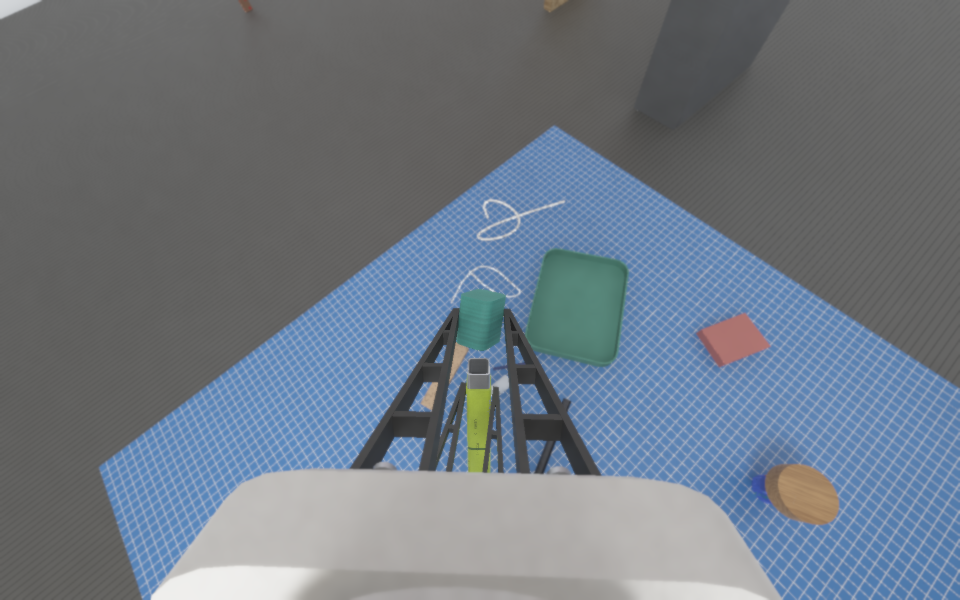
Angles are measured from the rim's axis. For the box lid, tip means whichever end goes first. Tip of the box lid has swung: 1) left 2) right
1
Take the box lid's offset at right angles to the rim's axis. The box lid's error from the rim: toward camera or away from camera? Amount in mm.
Toward camera, 6.9 mm.
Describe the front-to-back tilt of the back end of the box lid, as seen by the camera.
Leaning away from the camera
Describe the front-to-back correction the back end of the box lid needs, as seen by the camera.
Leaning toward the camera
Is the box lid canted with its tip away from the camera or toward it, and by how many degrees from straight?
Tip toward the camera, 8°
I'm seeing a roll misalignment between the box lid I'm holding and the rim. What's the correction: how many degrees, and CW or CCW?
29° CCW
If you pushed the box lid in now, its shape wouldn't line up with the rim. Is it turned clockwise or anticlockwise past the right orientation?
It's turned clockwise past it.
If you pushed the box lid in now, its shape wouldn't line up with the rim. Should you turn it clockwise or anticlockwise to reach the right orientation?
Turn it anticlockwise.
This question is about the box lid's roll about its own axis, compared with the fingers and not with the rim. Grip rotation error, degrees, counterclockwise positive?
-27°
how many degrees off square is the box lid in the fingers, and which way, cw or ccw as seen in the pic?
27° cw
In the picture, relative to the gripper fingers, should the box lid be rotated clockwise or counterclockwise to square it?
It should be rotated counterclockwise.
